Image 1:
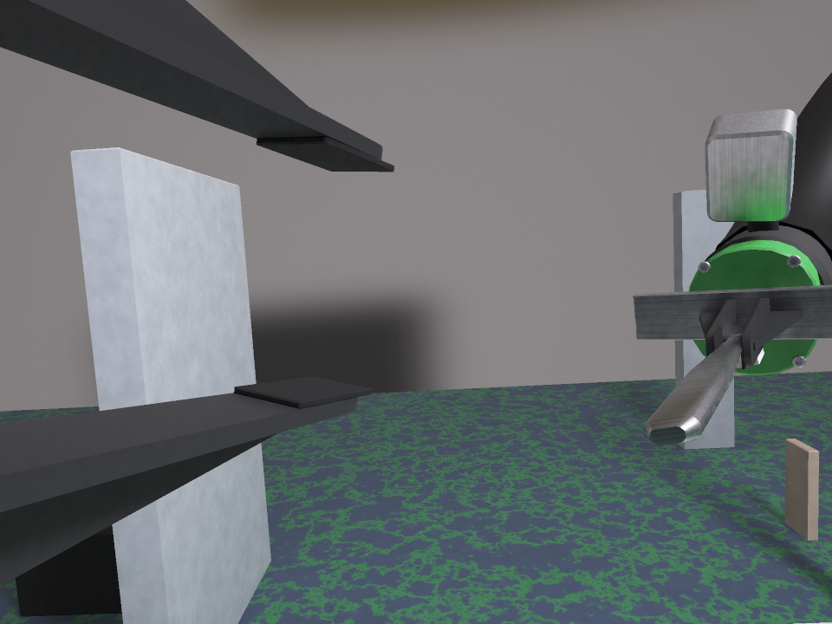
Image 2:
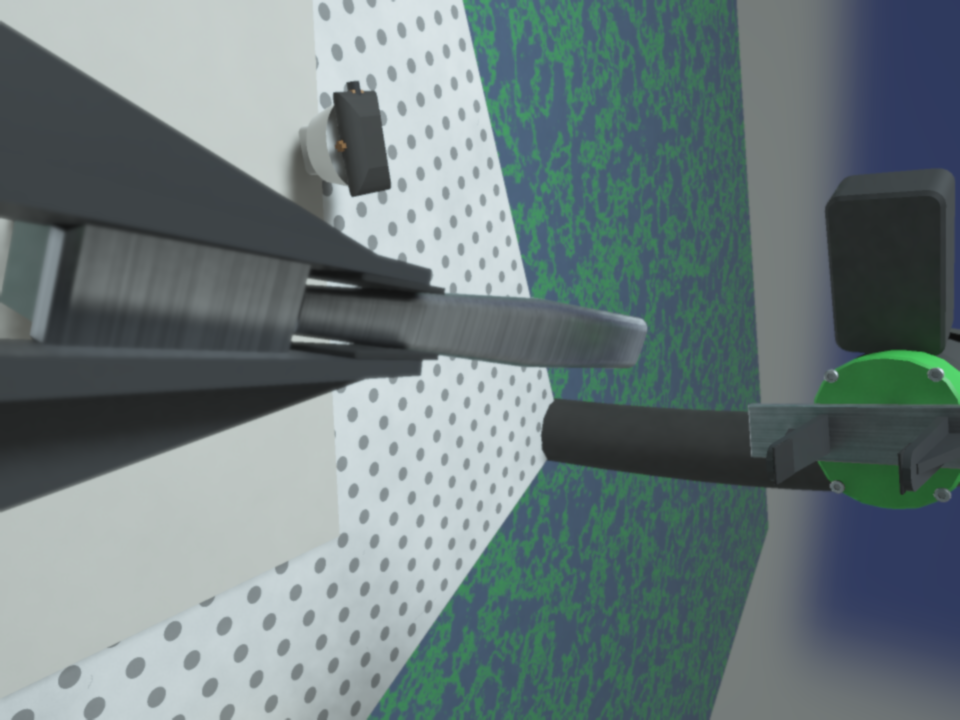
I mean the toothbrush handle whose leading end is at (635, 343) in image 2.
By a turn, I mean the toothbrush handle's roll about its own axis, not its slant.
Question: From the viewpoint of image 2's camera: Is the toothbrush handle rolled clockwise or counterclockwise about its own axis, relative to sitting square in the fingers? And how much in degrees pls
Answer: Clockwise, 13 degrees
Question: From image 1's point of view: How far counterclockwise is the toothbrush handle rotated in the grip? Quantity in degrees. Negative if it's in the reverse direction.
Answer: 13
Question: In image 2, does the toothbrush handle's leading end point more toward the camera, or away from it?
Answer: Away
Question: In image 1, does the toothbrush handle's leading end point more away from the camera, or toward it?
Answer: Toward
